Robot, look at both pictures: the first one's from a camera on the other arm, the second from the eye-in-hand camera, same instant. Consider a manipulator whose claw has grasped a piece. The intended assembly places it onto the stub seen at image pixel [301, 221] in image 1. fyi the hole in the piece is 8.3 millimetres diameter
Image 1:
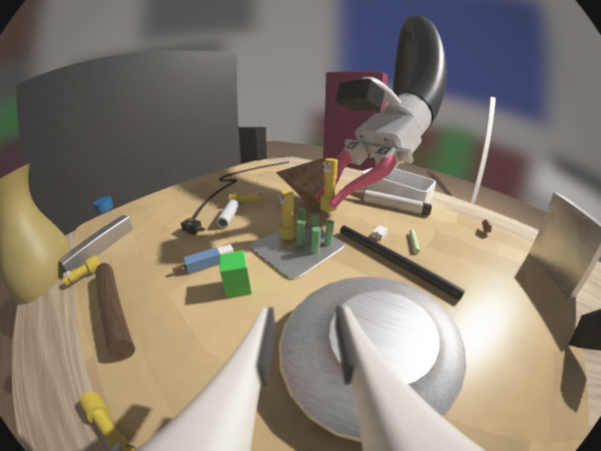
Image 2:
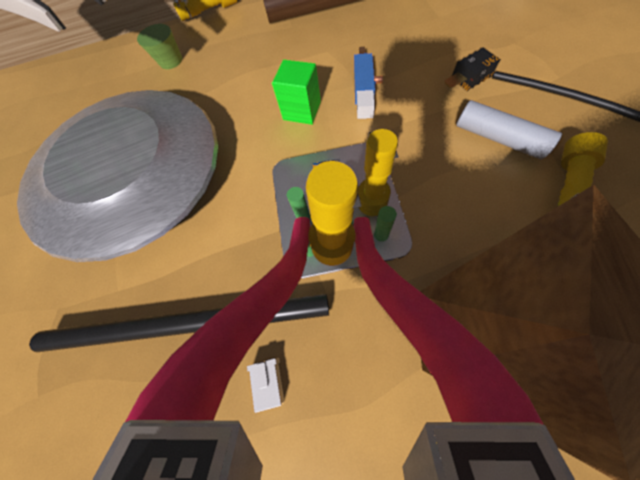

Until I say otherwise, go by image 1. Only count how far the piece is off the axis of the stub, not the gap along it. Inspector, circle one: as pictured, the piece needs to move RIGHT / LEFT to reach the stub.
Left
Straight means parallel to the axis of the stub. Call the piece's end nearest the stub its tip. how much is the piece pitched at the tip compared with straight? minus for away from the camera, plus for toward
+5°
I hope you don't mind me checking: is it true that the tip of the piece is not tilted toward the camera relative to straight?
No
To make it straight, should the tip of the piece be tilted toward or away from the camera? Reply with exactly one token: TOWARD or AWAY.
AWAY
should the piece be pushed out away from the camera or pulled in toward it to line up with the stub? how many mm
pulled in toward the camera, 17.9 mm
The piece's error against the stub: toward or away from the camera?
Away
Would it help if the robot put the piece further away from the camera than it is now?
No
